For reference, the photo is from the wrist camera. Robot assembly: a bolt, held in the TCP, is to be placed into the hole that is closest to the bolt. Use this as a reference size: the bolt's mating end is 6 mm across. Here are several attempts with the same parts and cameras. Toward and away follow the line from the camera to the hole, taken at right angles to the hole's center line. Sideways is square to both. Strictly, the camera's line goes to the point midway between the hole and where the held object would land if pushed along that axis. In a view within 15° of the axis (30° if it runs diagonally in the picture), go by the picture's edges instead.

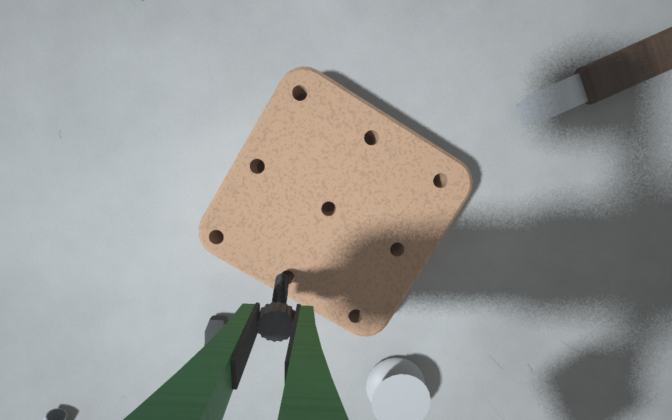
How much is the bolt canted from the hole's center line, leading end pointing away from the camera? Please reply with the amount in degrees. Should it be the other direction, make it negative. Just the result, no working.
-16
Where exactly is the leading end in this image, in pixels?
(282, 278)
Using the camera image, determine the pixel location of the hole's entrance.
(287, 277)
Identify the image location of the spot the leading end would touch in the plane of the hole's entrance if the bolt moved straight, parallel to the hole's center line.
(283, 276)
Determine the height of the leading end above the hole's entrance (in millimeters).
4 mm

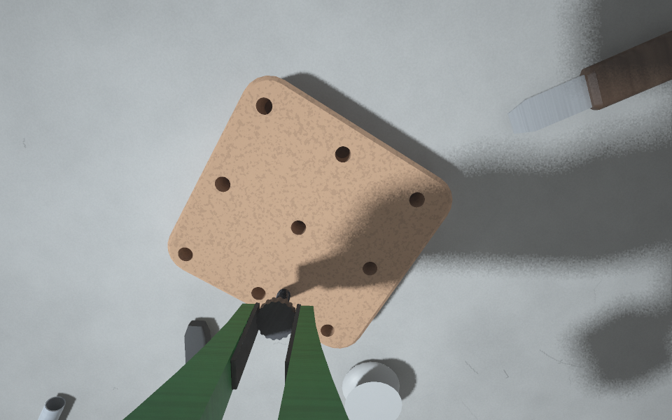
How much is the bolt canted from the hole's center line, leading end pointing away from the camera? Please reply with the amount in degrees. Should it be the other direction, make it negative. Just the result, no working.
11
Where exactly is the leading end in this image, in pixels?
(283, 294)
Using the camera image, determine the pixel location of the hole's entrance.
(258, 293)
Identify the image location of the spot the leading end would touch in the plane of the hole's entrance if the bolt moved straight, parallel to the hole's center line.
(284, 293)
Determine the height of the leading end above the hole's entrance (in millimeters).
2 mm
